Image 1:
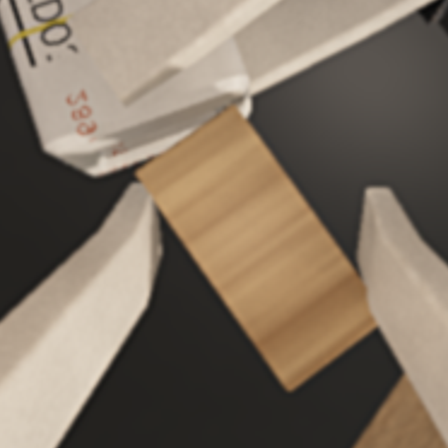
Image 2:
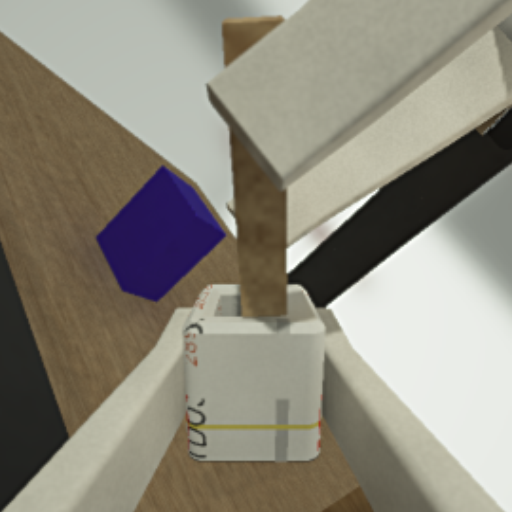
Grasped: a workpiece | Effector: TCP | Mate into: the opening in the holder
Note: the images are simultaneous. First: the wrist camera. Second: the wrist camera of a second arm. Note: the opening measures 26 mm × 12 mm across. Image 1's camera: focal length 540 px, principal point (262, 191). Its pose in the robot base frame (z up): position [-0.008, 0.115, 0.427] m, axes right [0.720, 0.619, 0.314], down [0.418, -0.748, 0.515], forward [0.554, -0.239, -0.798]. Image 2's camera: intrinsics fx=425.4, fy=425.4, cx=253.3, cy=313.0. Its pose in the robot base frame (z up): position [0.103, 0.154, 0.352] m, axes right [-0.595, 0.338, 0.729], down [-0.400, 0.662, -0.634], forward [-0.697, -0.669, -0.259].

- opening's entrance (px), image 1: (161, 140)
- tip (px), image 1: (186, 140)
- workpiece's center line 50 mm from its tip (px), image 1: (334, 348)
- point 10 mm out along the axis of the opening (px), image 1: (177, 185)
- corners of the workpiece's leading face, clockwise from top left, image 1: (136, 170), (231, 104), (232, 114), (144, 174)
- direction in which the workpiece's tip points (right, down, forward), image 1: [-0.58, -0.81, 0.05]
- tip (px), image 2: (263, 291)
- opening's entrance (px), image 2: (241, 299)
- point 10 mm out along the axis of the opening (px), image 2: (241, 257)
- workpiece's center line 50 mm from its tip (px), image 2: (253, 24)
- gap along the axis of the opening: 3.2 mm
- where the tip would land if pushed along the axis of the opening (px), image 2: (263, 305)
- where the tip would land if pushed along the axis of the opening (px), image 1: (181, 126)
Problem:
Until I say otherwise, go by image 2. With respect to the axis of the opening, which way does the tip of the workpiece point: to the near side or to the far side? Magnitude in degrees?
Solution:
far side, 15.1 deg
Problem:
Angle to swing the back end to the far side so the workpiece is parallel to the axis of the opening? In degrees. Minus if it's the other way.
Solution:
+15.1
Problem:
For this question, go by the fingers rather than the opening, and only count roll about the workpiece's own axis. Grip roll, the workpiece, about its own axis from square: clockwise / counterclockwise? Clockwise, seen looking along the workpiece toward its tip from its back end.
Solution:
clockwise
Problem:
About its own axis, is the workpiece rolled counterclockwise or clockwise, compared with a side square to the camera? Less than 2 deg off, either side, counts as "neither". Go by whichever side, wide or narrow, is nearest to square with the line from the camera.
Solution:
neither
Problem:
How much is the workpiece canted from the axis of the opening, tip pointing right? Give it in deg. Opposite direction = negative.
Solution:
+2.7
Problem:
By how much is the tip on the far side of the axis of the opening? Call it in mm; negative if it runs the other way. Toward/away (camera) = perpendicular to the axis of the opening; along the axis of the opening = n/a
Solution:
-5.2
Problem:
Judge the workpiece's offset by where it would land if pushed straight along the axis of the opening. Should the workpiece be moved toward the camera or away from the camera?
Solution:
away from the camera
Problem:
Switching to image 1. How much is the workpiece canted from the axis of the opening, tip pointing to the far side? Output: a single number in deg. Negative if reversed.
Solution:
-1.7
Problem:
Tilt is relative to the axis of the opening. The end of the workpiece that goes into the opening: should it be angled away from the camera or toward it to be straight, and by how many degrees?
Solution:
Away from the camera, 1.7°
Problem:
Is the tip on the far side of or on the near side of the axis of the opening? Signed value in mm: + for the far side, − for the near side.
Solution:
-5.5
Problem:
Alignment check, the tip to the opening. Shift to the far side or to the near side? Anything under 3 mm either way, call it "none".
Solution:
far side
